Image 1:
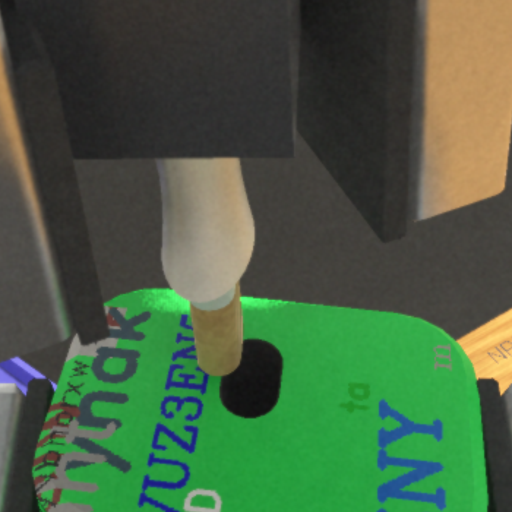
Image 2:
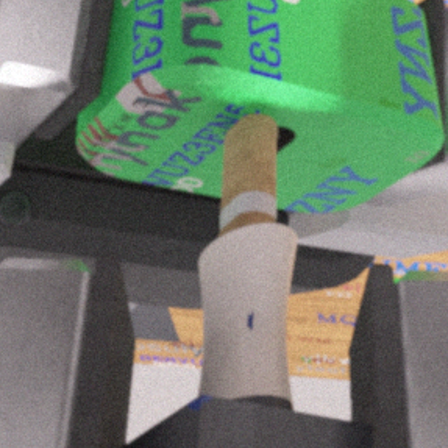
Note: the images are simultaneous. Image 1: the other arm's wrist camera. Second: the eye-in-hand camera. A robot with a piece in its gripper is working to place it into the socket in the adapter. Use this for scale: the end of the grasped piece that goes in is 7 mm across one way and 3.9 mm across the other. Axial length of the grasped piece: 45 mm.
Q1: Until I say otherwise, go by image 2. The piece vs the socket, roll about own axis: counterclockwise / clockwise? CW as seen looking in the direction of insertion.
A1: Counterclockwise
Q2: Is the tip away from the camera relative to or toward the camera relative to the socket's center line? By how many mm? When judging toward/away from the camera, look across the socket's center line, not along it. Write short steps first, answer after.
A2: Image 2: tip at (250, 130), socket at (263, 143)
Image 1: tip at (221, 346), socket at (251, 376)
Let g be the gap along the axis, d the offset away from image 2's camera, and s the offset to the right in image 2
s ≈ -1.3 mm
In image 2 it looks -1.3 mm out along the axis: 0.9 g + 0.43 d = -1.3
In image 1 it looks 2.5 mm out along the axis: 0.6 g - 0.72 d + 0.35 s = 2.5
Solving: g = 0.4 mm, d = -3.8 mm
Answer: Toward, 3.8 mm
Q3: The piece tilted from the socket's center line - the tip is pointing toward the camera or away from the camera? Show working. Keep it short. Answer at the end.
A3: If it were straight, the piece would be seen about 64° from end-on
It's seen about 60° from end-on
Its tail end leans 64 - 60 = 4° toward the camera, so its tip points away from the camera
Answer: Away
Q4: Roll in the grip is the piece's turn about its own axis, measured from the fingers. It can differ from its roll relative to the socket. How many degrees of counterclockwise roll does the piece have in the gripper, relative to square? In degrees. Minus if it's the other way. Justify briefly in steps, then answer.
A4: Across its tip, its midline runs from (233, 125) to (267, 134)
Square in the fingers, that would run from (231, 129) to (269, 130)
So it's rolled about 26° clockwise
Answer: -26
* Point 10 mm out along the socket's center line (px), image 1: (254, 299)
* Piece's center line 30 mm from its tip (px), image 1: (187, 63)
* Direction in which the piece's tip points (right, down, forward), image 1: [0.06, 0.83, 0.56]
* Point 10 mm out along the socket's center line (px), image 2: (267, 237)
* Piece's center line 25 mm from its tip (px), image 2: (242, 392)
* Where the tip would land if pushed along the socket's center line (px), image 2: (250, 126)
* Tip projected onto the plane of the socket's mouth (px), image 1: (221, 348)
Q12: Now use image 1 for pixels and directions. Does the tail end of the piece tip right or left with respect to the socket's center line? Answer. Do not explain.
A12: Left
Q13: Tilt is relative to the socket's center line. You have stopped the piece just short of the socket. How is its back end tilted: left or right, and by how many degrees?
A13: Left, 5°
